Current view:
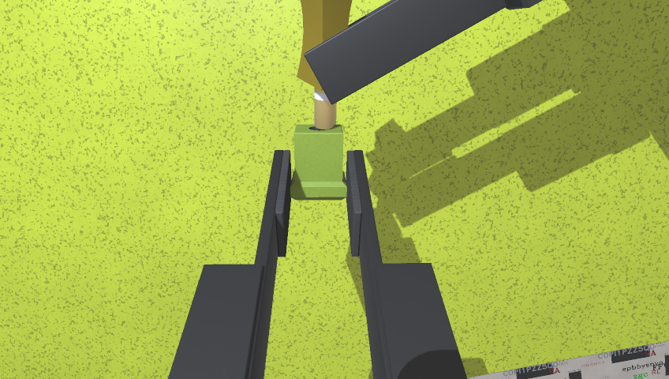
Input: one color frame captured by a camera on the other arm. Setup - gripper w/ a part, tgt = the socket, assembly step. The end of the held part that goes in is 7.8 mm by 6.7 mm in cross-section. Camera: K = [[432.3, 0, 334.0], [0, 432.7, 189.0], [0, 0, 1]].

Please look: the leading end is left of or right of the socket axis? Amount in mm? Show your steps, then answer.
Leading end at [324, 125], socket at [318, 128]
Gap along the axis ≈ 0.7 mm
Pushed straight in, it lands at [324, 128]
Its miss has a component of 5.3 px right
Scale that way ≈ 2.88 px/mm
Offset = 5.3 / 2.88 = 1.8 mm
Answer: 1.8 mm right

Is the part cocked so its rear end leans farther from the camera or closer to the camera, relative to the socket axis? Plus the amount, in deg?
11° closer

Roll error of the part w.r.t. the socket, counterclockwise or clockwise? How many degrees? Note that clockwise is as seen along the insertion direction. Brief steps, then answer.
Across its leading end, its midline runs from [314, 128] to [333, 123]
Matched to the socket, that would run from [312, 125] to [335, 126]
So it's rolled about 30° counterclockwise
Answer: 30° counterclockwise

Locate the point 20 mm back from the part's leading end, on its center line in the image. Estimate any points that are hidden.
[324, 68]

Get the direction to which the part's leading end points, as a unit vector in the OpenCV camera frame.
[-0.02, 0.86, 0.51]

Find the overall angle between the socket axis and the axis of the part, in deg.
11
